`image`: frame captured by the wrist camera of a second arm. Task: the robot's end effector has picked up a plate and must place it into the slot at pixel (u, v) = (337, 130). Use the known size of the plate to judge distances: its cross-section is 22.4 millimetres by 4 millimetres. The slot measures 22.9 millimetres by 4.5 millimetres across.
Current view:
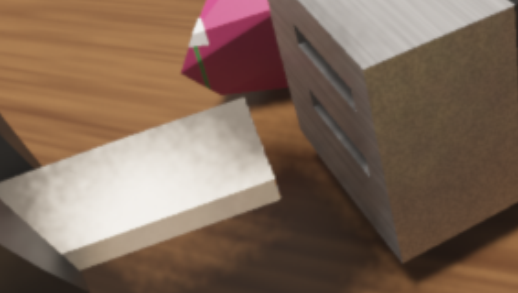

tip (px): x=261, y=145
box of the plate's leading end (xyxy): [244, 97, 281, 199]
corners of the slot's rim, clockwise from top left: x=308, y=88, x=365, y=157, x=370, y=177, x=313, y=107
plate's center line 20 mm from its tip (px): x=140, y=187
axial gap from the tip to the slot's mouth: 15 mm
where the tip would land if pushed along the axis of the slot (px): x=347, y=106

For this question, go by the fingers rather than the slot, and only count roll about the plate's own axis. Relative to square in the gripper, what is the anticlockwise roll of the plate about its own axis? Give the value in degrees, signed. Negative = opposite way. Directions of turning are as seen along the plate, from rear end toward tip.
0

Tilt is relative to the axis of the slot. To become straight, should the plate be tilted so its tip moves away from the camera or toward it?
It should be tilted so its tip moves away from the camera.

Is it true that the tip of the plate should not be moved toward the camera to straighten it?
Yes

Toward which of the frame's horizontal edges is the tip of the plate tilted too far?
Toward the bottom edge

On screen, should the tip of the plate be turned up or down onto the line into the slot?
up

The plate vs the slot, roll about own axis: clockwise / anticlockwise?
anticlockwise

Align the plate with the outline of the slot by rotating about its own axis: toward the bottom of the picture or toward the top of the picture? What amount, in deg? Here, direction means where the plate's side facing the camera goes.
down, 3°

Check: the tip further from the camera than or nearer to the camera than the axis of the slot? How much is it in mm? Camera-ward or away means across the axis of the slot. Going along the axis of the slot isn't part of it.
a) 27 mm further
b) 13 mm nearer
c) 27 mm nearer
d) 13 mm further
b

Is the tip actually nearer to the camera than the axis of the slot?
yes
